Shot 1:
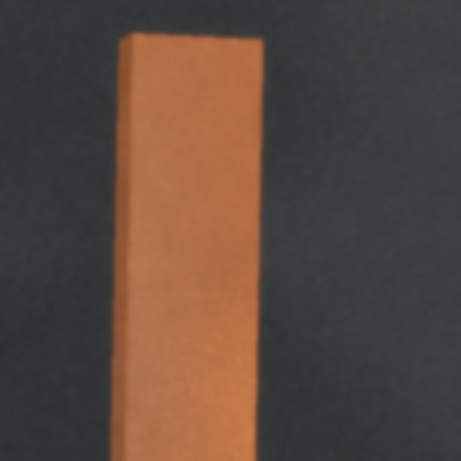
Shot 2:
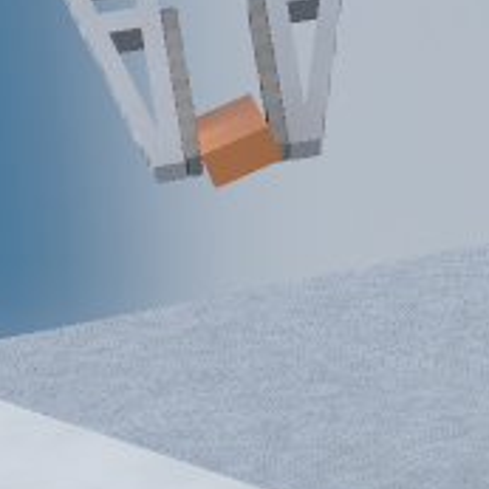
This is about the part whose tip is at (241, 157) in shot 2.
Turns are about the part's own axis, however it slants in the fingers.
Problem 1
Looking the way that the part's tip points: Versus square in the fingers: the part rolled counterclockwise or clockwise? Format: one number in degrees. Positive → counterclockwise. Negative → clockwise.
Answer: -14
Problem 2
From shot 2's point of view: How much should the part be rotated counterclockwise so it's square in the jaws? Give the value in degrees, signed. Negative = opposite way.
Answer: -14
